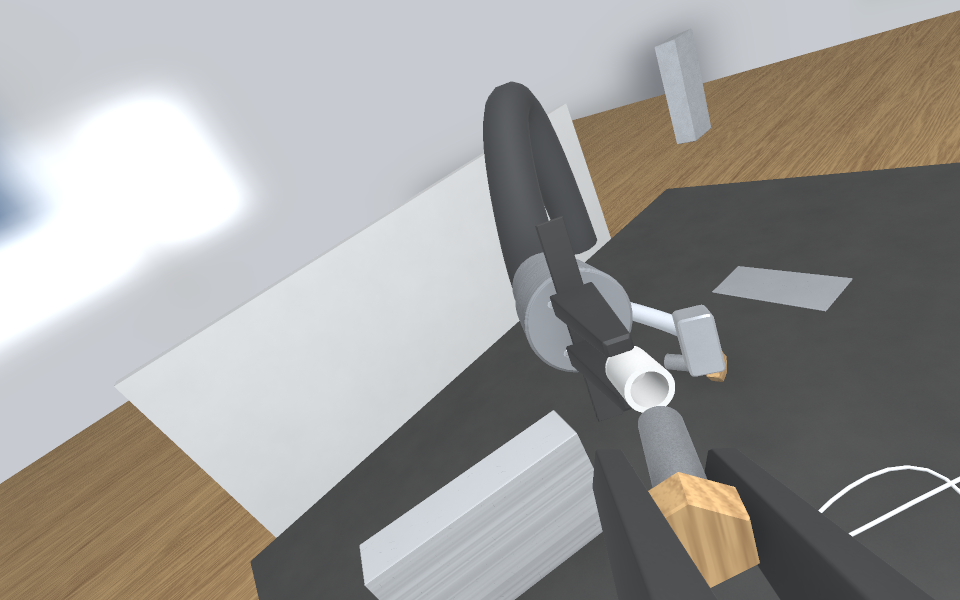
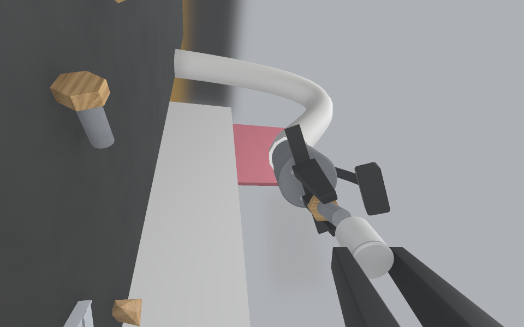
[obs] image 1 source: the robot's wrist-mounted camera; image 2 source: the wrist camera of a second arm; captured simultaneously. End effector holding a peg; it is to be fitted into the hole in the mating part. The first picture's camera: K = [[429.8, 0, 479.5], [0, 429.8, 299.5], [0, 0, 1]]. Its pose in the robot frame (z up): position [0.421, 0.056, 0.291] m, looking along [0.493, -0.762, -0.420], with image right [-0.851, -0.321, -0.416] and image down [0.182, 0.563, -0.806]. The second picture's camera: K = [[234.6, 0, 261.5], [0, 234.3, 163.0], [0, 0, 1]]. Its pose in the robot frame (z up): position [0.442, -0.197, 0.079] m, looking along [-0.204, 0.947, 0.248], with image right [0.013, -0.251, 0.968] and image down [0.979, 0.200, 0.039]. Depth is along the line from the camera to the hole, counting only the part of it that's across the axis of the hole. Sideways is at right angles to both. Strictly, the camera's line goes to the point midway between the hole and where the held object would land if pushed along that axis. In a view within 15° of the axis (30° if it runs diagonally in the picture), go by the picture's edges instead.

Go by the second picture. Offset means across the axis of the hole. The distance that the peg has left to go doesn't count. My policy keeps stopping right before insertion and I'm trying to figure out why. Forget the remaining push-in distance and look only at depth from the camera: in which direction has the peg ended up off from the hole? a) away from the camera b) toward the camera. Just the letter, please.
a
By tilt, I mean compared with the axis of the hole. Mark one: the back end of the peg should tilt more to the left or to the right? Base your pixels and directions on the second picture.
right
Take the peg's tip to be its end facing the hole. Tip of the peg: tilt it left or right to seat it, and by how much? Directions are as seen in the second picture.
Left by 11°
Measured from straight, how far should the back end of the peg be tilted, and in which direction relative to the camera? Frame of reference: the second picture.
10°, toward the camera
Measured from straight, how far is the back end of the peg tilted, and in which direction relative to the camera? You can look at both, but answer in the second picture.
10°, away from the camera
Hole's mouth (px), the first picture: (649, 389)
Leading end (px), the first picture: (660, 424)
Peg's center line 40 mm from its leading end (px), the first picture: (693, 526)
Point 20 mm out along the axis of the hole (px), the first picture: (673, 413)
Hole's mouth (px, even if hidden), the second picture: (352, 232)
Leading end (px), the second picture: (341, 218)
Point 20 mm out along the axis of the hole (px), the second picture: (341, 215)
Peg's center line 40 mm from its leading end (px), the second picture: (323, 206)
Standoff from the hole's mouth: 0.0297 m
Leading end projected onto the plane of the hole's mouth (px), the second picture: (358, 244)
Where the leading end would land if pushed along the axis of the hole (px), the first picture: (627, 386)
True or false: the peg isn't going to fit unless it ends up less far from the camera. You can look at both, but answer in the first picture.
False
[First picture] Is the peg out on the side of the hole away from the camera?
No
